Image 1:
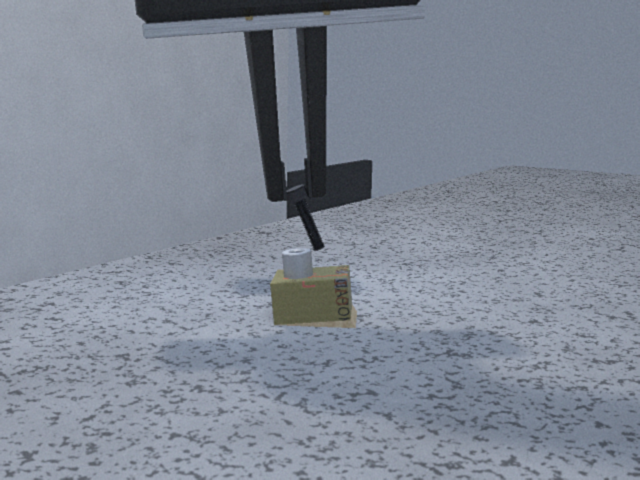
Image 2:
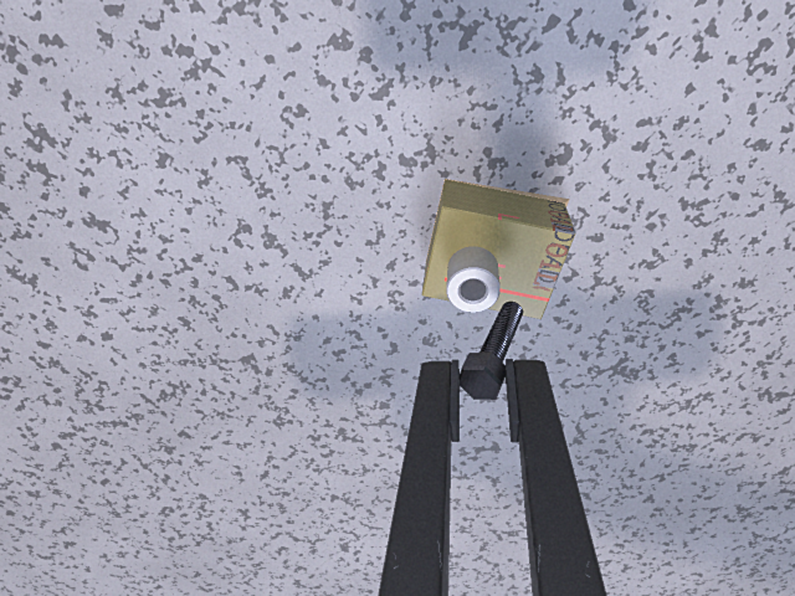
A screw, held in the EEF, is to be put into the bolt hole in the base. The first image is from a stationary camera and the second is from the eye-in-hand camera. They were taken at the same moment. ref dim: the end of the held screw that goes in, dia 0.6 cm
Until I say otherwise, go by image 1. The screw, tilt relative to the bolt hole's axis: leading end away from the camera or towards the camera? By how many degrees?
1.4° away
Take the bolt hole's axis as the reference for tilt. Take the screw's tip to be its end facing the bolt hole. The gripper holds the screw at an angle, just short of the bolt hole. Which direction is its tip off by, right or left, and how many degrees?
Right, 17.4 degrees
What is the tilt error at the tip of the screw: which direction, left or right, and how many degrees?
Right, 17.4°
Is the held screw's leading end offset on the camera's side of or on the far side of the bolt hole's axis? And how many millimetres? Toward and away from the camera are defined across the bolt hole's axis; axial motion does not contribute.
3.8 mm to the camera's side
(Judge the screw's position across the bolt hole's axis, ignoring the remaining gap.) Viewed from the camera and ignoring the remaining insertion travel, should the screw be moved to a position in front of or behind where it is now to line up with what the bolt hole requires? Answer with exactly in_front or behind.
behind
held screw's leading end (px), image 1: (319, 248)
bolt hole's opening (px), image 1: (296, 251)
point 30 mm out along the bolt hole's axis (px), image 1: (290, 188)
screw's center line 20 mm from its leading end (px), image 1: (303, 210)
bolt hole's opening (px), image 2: (473, 291)
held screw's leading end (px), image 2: (512, 310)
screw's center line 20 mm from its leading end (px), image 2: (492, 355)
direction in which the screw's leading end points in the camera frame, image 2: [0.40, -0.51, 0.76]
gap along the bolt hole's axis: 1.0 mm
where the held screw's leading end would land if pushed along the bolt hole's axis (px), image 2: (512, 308)
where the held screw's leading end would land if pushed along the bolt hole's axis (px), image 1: (319, 250)
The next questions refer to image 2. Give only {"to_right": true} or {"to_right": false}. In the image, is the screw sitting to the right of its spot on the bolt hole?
{"to_right": true}
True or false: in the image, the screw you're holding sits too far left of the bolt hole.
False
